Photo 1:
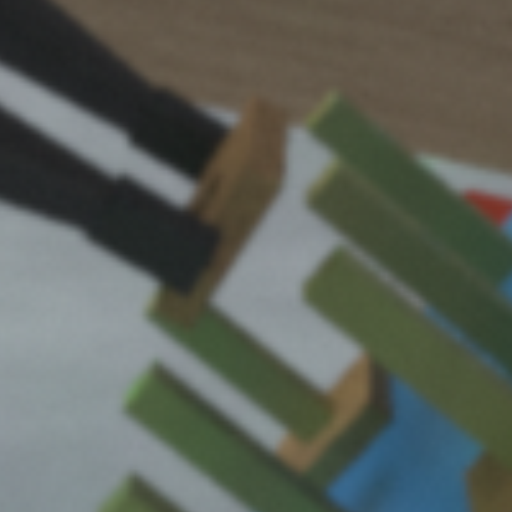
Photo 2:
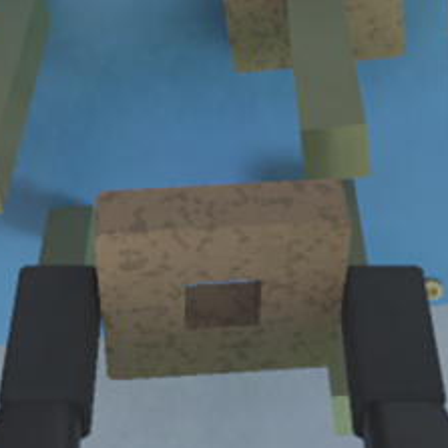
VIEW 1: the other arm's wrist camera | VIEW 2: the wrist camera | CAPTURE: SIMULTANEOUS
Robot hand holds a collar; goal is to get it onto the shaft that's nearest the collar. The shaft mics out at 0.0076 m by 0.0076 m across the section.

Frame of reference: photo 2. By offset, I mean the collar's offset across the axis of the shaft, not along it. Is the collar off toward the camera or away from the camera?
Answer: away from the camera

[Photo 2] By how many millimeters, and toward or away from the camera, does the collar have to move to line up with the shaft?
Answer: 5.8 mm toward the camera.

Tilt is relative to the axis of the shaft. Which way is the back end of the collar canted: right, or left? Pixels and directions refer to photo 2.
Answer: It's canted right.

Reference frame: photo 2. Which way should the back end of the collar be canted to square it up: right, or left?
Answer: It should be canted left.

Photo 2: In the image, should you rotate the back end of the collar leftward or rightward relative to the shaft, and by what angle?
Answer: Leftward, 4°

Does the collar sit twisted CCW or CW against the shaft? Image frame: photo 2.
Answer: It sits twisted 7° CW.

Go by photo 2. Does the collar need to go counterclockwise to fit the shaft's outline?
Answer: Yes

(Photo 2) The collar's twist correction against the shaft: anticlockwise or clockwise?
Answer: The twist correction is anticlockwise.

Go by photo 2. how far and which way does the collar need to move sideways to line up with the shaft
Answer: 13.9 mm right

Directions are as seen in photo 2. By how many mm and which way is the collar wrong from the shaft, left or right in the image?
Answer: 13.9 mm left

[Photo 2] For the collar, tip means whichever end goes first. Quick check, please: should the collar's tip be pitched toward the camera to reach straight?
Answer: No

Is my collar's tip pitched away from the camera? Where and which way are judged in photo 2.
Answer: No.
